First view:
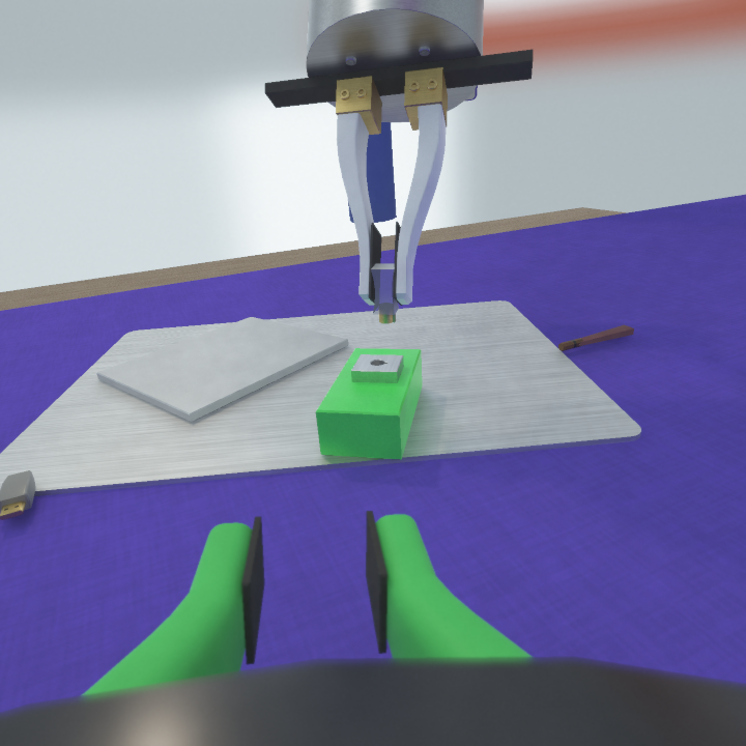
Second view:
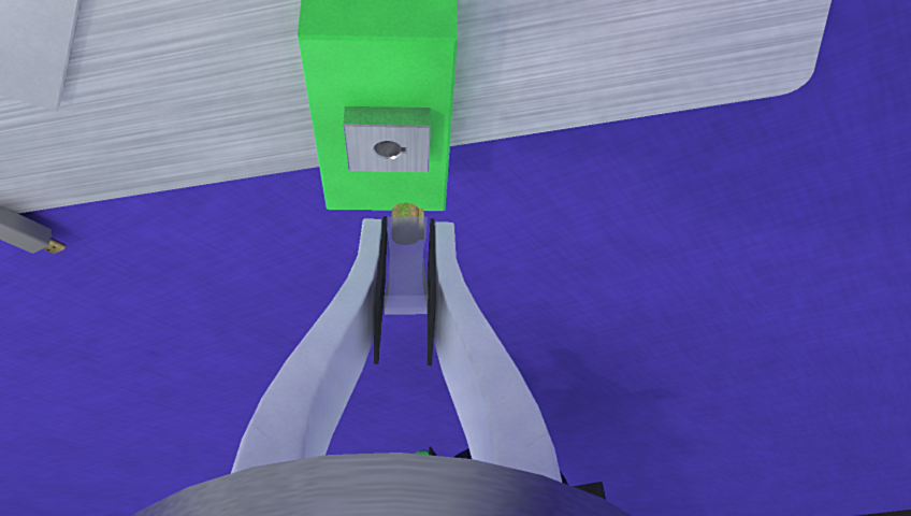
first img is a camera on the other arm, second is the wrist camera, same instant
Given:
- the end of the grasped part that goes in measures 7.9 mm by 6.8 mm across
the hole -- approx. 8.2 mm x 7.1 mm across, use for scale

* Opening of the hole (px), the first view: (377, 362)
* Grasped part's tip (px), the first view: (386, 321)
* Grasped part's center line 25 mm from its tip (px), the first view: (384, 269)
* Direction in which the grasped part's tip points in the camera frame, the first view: [0.04, 0.91, 0.42]
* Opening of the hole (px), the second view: (387, 150)
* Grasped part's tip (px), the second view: (405, 209)
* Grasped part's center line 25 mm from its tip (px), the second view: (406, 299)
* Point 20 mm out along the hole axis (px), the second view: (385, 214)
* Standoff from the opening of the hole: 20.1 mm
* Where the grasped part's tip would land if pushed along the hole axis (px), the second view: (406, 145)
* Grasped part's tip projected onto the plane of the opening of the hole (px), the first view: (388, 360)
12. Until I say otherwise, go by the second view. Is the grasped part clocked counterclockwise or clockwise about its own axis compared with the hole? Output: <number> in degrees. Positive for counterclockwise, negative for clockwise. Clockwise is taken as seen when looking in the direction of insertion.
-1
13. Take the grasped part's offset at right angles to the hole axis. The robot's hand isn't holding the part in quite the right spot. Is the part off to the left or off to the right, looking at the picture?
It's off to the right.
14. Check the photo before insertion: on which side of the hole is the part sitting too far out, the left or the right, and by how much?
The right, 4.8 mm
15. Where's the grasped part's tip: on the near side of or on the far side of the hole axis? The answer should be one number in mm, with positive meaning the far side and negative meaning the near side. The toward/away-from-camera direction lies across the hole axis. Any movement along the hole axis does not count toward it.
-2.5
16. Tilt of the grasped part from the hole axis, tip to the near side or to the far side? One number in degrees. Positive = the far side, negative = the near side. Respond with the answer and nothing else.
0
